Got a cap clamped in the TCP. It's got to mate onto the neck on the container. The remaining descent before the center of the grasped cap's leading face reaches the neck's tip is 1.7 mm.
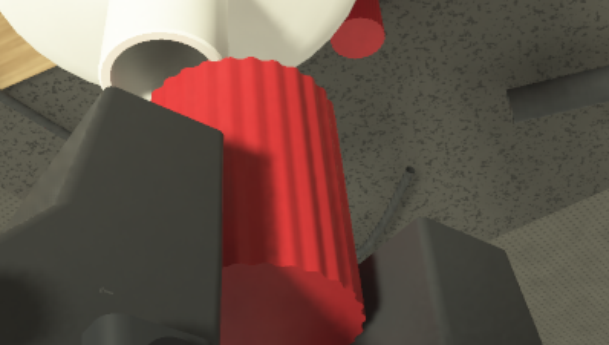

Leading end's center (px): [237, 126]
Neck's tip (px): [163, 79]
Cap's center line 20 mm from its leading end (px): [247, 319]
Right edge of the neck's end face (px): [228, 81]
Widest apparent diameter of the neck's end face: 130 px
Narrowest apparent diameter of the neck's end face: 94 px
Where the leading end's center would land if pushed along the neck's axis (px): [237, 113]
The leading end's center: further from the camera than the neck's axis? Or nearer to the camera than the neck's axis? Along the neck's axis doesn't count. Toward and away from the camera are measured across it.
Further
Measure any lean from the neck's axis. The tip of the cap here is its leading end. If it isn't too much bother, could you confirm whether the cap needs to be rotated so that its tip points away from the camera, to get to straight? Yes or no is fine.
Yes
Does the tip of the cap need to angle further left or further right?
Further right
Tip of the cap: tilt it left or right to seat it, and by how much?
Right by 2°
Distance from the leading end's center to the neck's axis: 8.1 mm
